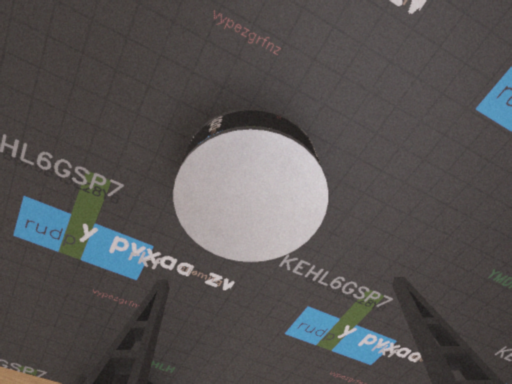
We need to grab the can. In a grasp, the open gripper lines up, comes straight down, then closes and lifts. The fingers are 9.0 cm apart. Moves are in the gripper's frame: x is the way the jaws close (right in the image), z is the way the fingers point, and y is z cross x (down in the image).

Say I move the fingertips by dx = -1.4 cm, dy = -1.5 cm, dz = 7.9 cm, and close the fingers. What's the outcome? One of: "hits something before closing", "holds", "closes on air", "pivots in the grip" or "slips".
holds

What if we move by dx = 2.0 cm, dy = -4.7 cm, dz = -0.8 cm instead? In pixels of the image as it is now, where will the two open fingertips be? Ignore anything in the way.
(209, 192) and (489, 189)

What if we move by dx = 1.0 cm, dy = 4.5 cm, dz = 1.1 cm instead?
(204, 336) and (390, 334)

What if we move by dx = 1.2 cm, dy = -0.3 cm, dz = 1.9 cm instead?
(204, 248) and (408, 246)
